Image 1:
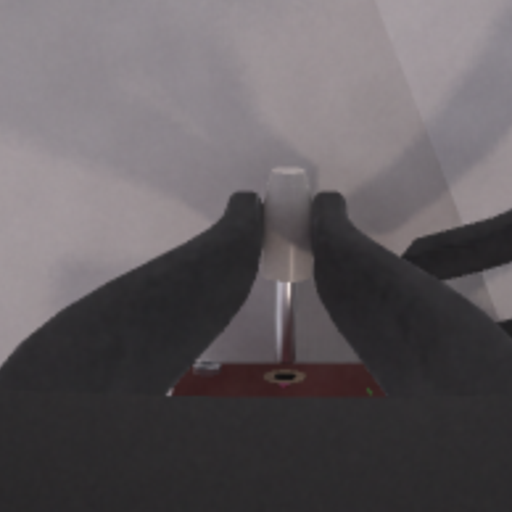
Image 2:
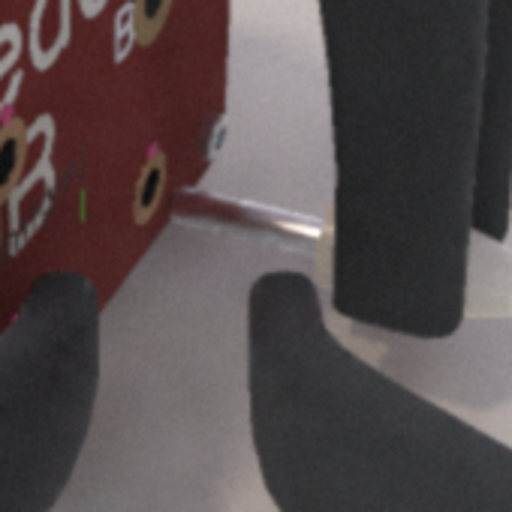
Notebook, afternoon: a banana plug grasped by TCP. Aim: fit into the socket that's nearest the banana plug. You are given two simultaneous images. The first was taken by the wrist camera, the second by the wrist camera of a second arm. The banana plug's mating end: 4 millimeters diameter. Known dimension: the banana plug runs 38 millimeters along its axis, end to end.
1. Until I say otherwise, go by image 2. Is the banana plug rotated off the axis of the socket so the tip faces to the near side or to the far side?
Far side
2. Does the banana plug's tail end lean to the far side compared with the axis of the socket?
No
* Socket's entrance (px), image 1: (284, 376)
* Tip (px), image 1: (285, 361)
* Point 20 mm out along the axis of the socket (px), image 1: (284, 278)
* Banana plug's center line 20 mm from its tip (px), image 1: (286, 264)
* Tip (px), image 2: (173, 202)
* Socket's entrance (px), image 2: (149, 187)
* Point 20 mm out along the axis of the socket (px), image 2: (326, 237)
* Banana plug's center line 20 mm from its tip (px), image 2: (350, 245)
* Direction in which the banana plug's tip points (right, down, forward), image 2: [-0.91, -0.22, 0.35]
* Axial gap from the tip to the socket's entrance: 3 mm
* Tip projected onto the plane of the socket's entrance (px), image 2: (149, 196)
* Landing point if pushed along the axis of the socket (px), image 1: (285, 375)
